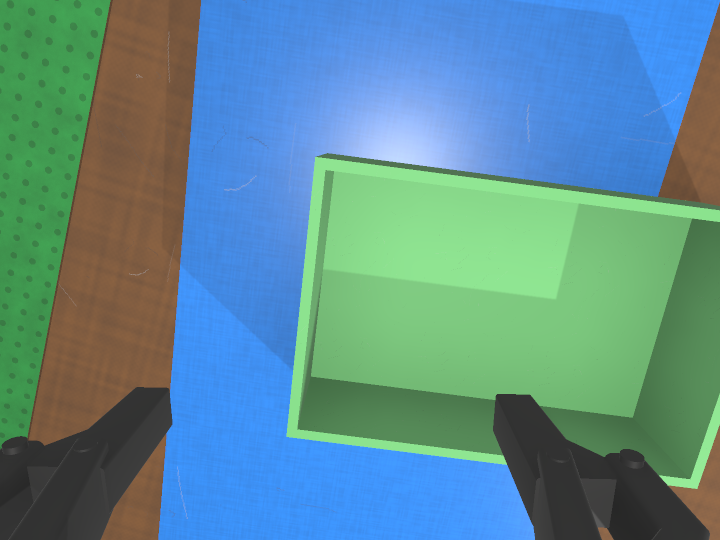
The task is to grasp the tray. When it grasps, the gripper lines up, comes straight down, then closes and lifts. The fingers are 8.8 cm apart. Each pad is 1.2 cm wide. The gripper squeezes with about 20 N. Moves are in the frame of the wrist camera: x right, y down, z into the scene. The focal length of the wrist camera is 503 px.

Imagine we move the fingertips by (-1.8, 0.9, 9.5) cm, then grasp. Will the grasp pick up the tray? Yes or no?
Yes

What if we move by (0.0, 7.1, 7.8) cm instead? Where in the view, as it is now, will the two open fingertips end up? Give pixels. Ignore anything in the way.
(239, 523) and (445, 528)

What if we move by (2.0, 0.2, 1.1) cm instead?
(252, 402) and (552, 408)
